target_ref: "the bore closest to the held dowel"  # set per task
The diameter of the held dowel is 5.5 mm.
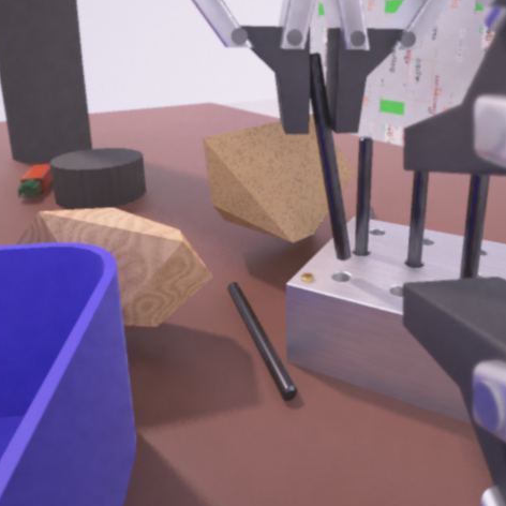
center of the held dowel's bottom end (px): [344, 258]
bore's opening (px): [341, 276]
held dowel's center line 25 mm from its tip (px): [333, 192]
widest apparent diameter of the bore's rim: 19 px
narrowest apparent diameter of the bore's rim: 10 px
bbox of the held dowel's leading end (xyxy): [338, 255, 349, 261]
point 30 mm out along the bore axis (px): [344, 197]
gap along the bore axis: 7 mm
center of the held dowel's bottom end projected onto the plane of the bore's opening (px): [343, 276]
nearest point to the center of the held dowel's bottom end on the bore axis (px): [342, 258]

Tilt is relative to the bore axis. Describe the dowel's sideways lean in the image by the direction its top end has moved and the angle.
Left, 10°

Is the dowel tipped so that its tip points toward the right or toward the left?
Its tip points toward the right.

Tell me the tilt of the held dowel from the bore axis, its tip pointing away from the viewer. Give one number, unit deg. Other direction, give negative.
3

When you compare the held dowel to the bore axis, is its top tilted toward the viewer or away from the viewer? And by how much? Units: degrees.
3° toward
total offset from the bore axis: 1 mm
